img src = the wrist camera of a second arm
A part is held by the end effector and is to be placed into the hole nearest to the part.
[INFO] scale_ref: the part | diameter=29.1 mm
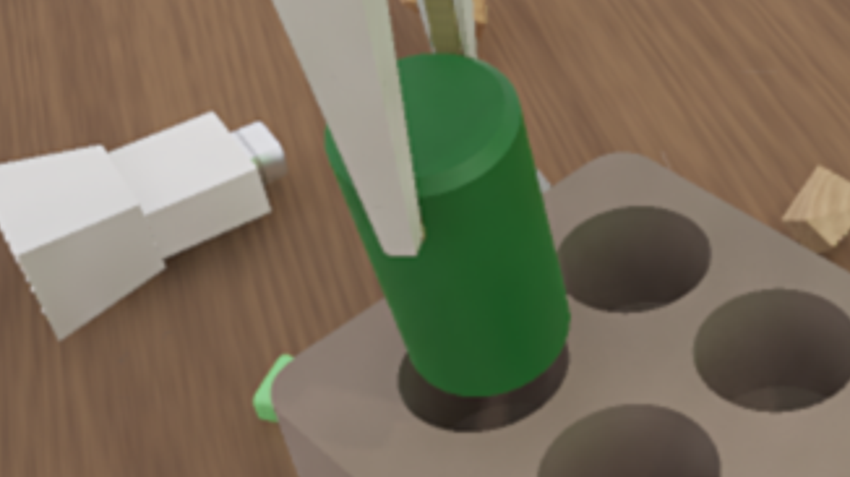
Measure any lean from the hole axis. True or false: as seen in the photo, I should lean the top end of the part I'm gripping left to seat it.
False
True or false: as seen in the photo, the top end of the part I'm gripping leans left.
True
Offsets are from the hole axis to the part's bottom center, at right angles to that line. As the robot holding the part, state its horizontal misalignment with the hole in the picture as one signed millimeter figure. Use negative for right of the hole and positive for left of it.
-2.5 mm
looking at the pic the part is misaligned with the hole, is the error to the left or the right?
to the right
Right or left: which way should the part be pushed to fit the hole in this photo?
It should be pushed to the left.
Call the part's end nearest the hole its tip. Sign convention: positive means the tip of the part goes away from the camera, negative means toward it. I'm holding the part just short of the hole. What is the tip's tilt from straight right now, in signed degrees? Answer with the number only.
10
